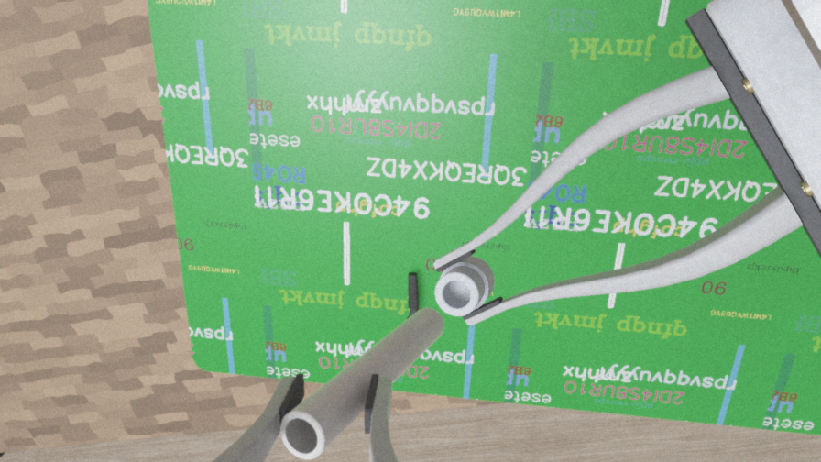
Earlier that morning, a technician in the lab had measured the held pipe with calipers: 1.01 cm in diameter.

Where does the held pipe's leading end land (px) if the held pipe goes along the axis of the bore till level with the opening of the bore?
(463, 287)
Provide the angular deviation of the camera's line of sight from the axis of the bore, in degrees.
20.5°
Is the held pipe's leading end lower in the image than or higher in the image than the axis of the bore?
higher
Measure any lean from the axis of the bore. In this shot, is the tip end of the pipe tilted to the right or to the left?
It's tilted to the right.
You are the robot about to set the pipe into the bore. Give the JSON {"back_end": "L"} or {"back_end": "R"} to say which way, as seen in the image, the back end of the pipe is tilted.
{"back_end": "L"}
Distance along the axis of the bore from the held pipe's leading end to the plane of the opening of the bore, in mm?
45.0 mm
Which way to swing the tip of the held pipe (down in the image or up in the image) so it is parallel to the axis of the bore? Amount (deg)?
down, 1.4°
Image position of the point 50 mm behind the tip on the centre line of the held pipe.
(349, 393)
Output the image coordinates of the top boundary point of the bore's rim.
(456, 280)
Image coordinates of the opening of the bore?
(456, 294)
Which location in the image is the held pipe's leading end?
(428, 323)
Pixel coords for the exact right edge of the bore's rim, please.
(470, 295)
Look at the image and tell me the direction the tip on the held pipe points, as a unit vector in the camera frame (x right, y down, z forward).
[0.38, -0.17, 0.91]
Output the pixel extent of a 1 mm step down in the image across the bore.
2.6
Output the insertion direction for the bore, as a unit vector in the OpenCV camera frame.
[0.31, -0.16, 0.94]
